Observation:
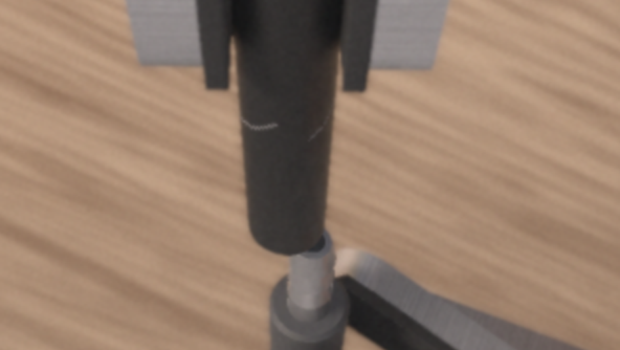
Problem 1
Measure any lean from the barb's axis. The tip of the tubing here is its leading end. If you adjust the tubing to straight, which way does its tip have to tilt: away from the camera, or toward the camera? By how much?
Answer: Toward the camera, 3 degrees
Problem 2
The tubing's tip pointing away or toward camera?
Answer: away
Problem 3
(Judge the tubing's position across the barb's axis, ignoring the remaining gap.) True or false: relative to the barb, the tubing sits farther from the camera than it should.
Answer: True
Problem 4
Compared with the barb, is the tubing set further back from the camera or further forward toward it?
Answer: Further back
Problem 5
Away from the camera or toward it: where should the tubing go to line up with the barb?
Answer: Toward it
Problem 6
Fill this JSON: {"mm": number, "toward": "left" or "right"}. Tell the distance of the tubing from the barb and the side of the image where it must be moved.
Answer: {"mm": 2.9, "toward": "right"}
